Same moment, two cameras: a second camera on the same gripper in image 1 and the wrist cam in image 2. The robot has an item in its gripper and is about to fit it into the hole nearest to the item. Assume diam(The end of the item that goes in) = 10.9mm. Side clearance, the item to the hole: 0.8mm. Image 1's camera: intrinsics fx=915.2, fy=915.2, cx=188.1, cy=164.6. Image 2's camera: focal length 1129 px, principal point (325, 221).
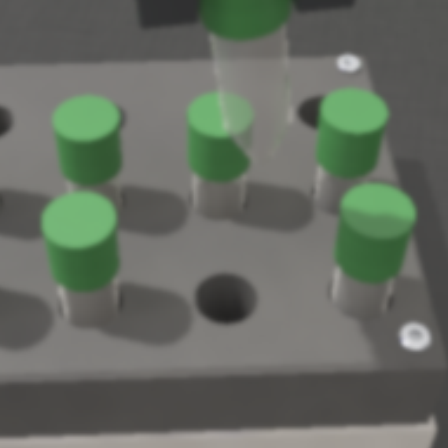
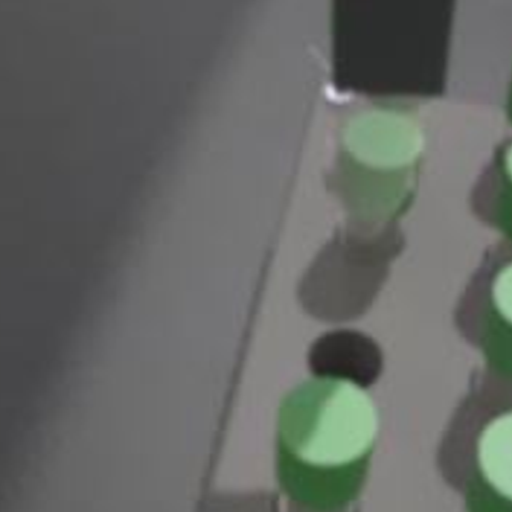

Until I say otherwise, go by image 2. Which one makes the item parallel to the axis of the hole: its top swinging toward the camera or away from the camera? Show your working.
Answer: If it were straight, the item would be seen about 41° from end-on
It's seen about 48° from end-on
Its top leans 48 - 41 = 7° away from the camera, so its bottom points toward the camera
=> Toward
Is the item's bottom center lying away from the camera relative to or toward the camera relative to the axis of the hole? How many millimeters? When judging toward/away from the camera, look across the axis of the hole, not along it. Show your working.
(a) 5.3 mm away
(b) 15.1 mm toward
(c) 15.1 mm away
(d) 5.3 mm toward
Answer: Image 2: bottom at (364, 234), hole at (345, 360)
Image 1: bottom at (261, 159), hole at (225, 298)
Let g be the gap along the axis, d the offset away from image 2's camera, and s the offset to the right in image 2
s ≈ 0.3 mm
In image 2 it looks 16.8 mm out along the axis: 0.56 g + 0.83 d = 16.8
In image 1 it looks 5.2 mm across the axis (right is positive): -0.99 d - 0.14 s = 5.2
Solving: g = 37.8 mm, d = -5.3 mm
=> d
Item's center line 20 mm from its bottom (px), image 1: (252, 70)
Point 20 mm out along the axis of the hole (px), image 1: (228, 232)
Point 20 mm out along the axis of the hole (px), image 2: (355, 284)
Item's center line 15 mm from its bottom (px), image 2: (373, 146)
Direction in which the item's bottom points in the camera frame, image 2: [-0.05, 0.75, 0.66]
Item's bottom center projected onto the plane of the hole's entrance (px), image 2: (344, 387)
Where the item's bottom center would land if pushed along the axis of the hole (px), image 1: (252, 294)
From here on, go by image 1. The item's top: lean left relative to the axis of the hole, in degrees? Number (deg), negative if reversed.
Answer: 7
